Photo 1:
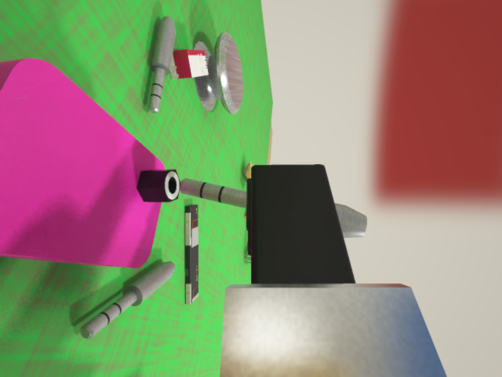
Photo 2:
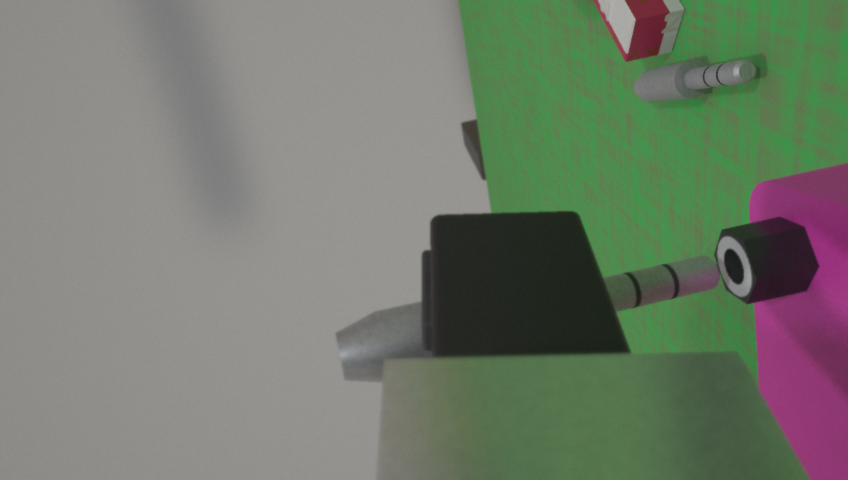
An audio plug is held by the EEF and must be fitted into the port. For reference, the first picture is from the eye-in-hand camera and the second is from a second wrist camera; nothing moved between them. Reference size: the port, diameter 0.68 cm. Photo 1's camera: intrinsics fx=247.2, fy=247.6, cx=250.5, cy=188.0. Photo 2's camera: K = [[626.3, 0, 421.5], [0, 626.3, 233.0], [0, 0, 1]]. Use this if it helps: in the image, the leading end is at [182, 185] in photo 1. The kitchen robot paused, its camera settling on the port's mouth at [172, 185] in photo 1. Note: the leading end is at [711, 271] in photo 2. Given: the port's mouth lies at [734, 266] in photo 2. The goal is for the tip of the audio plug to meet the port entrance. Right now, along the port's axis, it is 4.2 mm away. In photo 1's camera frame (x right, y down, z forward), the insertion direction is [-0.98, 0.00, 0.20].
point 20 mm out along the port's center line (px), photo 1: [220, 185]
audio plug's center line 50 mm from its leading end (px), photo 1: [309, 214]
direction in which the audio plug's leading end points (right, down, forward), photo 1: [-0.96, -0.21, 0.19]
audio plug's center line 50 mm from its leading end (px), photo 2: [450, 331]
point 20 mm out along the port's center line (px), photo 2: [627, 290]
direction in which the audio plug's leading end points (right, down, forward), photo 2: [0.96, -0.18, 0.21]
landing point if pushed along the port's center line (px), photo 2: [734, 266]
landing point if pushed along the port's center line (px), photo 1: [172, 185]
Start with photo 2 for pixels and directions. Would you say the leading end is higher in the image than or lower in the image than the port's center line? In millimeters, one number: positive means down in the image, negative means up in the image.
0
